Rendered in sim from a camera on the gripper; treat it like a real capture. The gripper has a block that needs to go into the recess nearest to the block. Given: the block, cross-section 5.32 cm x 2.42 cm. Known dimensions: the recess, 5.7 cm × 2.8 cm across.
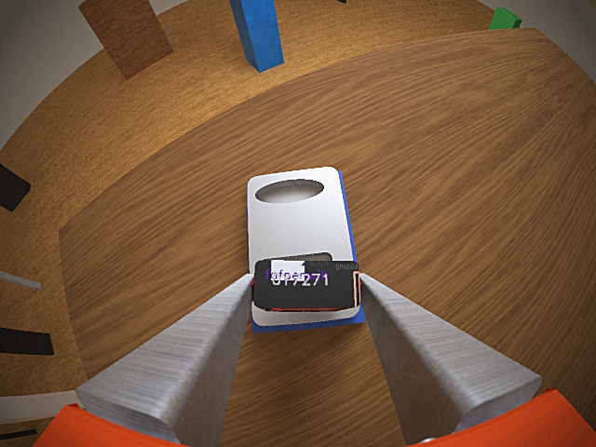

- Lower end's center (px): (301, 294)
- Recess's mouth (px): (296, 273)
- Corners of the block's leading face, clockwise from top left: (263, 276), (339, 277), (340, 311), (262, 311)
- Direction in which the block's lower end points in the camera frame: [-0.04, 0.35, 0.93]
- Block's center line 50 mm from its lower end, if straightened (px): (294, 285)
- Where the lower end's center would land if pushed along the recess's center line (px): (303, 296)
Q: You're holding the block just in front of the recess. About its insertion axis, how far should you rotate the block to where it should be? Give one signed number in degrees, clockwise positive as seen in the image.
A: -5°
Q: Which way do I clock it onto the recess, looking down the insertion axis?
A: Counterclockwise
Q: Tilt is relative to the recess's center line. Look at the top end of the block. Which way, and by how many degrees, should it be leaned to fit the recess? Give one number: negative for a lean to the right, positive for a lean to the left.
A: +8°
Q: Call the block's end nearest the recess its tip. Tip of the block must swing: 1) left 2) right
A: 2
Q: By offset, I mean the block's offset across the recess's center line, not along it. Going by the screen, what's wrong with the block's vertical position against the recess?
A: It's low
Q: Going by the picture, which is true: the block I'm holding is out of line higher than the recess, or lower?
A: lower
